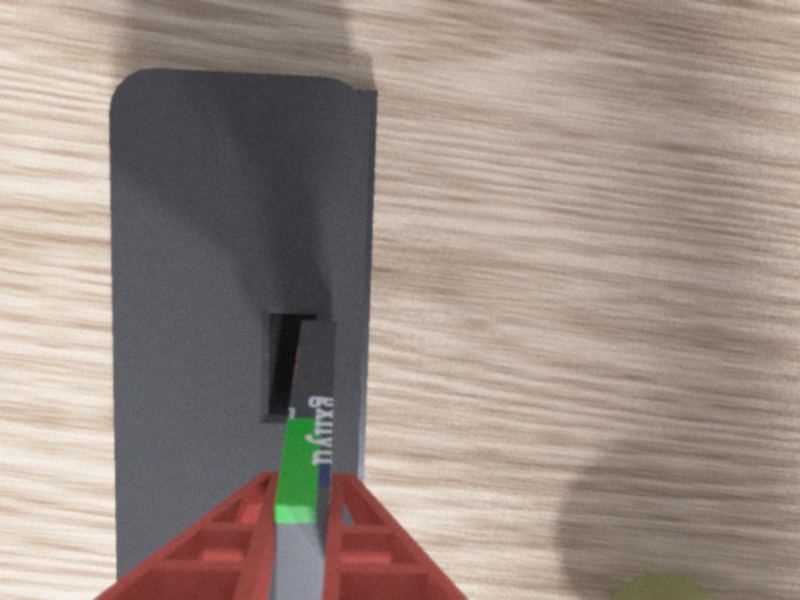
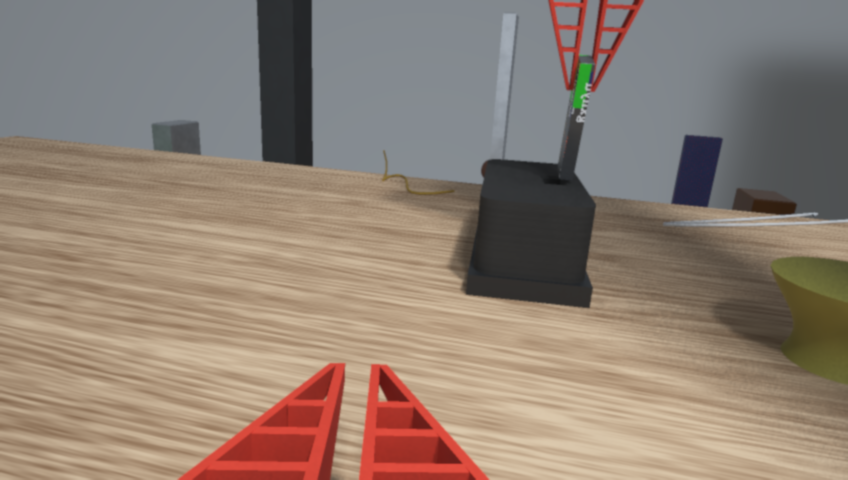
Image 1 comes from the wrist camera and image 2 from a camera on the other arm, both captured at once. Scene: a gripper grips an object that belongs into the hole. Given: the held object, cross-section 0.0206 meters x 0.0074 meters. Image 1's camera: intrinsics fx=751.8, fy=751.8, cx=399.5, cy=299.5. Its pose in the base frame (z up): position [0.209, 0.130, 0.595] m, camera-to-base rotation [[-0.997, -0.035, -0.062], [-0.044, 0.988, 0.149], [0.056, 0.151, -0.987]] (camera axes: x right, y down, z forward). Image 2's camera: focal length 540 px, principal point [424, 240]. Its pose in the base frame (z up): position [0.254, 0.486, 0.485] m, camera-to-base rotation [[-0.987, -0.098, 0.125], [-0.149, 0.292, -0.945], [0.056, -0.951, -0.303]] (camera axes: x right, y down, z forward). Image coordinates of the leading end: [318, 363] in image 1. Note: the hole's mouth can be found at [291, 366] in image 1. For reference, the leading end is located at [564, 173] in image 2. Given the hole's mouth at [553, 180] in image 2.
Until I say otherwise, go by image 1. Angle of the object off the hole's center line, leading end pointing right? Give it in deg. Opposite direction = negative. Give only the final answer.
-0.5
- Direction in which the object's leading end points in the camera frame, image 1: [-0.06, -0.37, 0.93]
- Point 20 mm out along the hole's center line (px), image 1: [282, 390]
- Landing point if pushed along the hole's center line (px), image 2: [563, 180]
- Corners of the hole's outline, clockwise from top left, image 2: [542, 175], [560, 177], [564, 184], [545, 183]
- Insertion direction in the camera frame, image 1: [-0.06, -0.15, 0.99]
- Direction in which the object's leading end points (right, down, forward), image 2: [-0.04, 0.86, 0.51]
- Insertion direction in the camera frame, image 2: [-0.06, 0.95, 0.30]
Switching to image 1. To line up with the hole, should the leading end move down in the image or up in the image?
Down
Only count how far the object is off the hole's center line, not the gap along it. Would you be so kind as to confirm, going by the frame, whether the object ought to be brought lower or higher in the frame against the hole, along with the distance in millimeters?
Lower, 1.7 mm
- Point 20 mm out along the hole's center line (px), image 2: [557, 145]
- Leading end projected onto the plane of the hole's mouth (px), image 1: [319, 358]
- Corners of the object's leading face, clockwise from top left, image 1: [302, 319], [336, 320], [333, 404], [300, 403]
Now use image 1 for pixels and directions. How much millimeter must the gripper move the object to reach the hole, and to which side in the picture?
6.3 mm to the left
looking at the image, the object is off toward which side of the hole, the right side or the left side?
the right side
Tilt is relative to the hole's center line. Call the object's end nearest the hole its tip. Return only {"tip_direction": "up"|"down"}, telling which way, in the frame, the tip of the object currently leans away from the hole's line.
{"tip_direction": "up"}
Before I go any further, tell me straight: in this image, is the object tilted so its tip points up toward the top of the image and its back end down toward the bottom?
Yes
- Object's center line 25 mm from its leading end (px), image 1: [313, 422]
